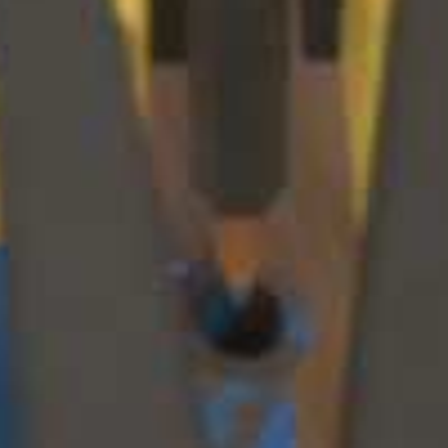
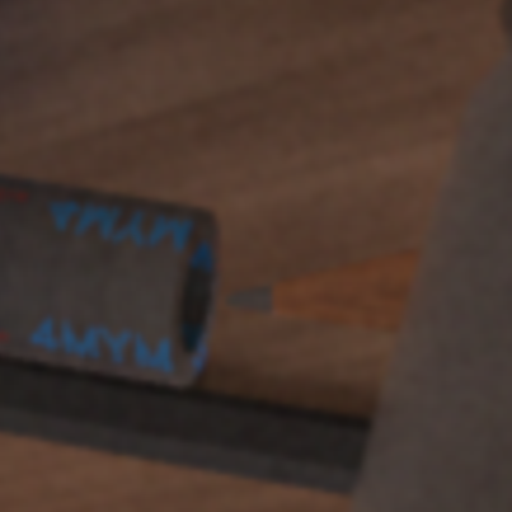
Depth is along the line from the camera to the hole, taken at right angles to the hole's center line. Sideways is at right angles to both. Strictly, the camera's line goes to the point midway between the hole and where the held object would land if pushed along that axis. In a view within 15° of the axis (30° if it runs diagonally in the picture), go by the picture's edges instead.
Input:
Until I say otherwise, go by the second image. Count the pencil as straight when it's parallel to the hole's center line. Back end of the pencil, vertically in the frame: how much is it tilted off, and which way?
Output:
10.5°, up
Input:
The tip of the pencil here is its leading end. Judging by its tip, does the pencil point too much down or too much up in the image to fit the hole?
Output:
down
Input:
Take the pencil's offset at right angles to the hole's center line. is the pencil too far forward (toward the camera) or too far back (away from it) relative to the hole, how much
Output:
too far forward, 0.7 mm
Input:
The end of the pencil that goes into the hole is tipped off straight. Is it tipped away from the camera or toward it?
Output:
away
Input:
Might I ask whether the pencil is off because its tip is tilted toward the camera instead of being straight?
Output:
No
